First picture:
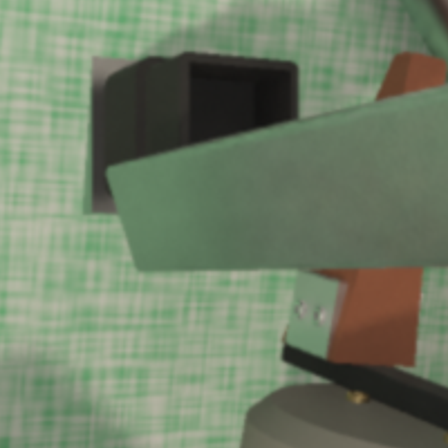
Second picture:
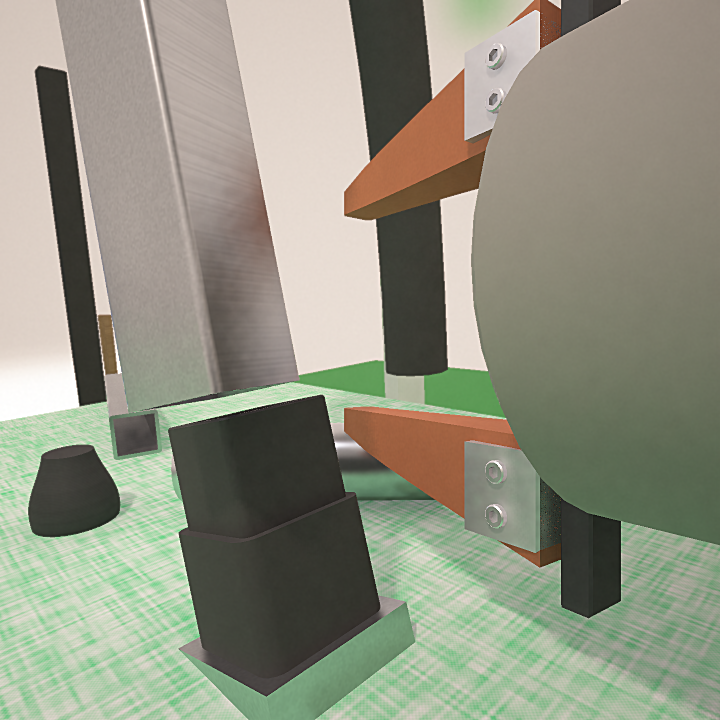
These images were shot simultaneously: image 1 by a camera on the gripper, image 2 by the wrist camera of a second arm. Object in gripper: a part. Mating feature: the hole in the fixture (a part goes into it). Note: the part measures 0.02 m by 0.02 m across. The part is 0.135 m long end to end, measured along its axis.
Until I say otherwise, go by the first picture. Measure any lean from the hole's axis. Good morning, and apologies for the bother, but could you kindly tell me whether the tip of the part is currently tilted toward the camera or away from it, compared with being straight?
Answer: Toward

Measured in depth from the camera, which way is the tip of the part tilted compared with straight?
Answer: Toward the camera

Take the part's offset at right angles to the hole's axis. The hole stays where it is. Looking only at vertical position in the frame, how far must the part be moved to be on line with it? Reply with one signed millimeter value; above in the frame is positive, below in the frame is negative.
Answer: +13.3 mm

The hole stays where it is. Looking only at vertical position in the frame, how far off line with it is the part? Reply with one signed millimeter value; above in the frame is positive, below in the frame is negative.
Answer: -13.3 mm

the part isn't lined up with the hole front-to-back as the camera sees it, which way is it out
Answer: forward, toward the camera

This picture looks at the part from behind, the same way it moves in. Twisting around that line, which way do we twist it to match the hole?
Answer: Clockwise.

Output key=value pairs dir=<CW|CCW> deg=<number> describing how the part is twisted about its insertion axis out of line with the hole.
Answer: dir=CCW deg=17

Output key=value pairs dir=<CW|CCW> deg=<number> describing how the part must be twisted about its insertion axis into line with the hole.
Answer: dir=CW deg=17
